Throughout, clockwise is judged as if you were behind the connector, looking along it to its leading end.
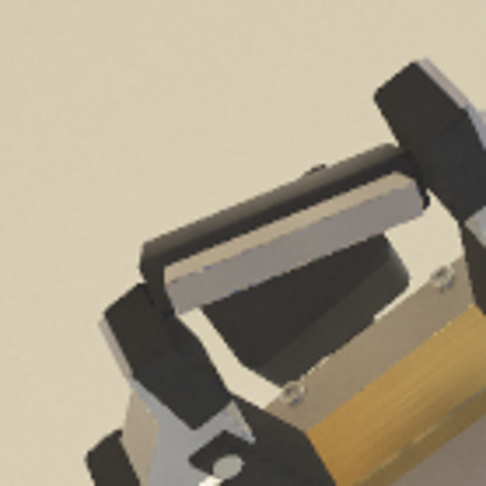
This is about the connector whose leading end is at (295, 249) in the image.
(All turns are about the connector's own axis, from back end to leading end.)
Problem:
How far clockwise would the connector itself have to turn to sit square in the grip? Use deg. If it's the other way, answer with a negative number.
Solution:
+16
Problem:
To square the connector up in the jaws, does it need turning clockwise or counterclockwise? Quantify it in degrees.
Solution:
16° clockwise
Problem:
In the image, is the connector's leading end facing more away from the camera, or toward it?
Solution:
toward
